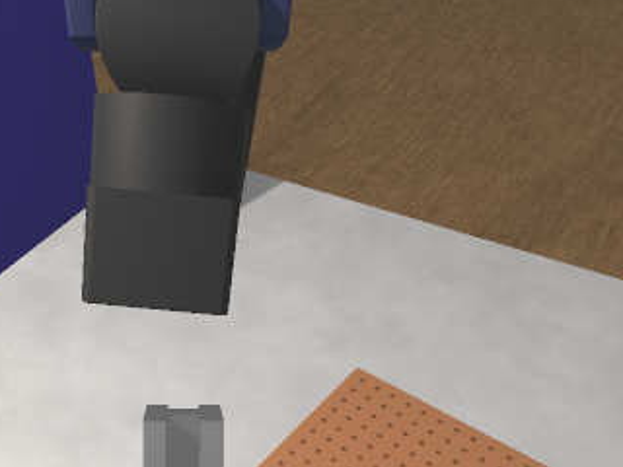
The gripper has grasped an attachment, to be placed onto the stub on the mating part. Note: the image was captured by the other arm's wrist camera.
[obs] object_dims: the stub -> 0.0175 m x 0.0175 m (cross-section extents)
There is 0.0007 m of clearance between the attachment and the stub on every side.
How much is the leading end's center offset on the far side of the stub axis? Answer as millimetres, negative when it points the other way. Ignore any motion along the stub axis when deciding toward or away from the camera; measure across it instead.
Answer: -8

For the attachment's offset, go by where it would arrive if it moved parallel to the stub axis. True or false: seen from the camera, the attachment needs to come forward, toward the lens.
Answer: False

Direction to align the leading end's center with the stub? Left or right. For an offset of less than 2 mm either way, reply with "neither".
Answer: right

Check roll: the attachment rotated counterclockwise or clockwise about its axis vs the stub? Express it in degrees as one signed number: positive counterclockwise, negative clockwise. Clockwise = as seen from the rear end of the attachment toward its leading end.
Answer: 0

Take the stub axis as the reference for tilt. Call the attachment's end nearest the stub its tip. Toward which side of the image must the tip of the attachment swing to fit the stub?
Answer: Right

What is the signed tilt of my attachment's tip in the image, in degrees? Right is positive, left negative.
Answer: -5°

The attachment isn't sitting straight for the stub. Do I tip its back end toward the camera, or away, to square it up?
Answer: Away

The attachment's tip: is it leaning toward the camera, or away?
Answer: away

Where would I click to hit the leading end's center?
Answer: (157, 298)

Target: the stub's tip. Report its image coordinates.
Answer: (183, 412)

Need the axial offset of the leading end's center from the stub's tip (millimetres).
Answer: 26

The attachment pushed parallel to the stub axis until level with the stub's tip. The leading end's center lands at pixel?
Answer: (158, 420)
